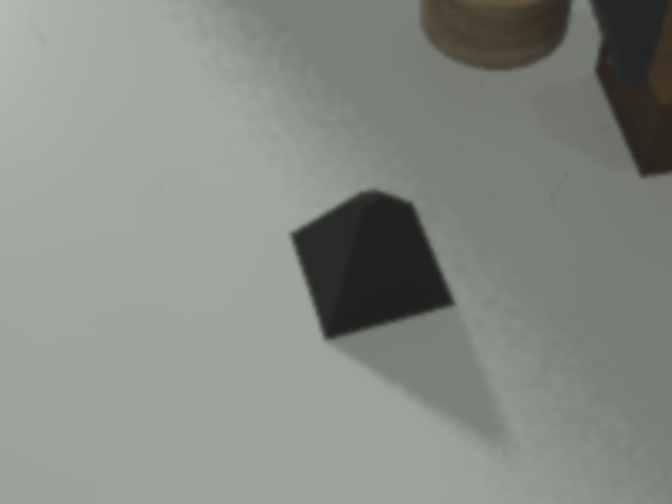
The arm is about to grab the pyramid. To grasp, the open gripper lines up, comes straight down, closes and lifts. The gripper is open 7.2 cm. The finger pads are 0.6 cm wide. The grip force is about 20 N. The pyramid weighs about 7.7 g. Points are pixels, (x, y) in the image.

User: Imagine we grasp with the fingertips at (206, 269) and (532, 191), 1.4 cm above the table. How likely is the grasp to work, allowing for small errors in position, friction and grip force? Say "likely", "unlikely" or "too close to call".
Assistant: too close to call
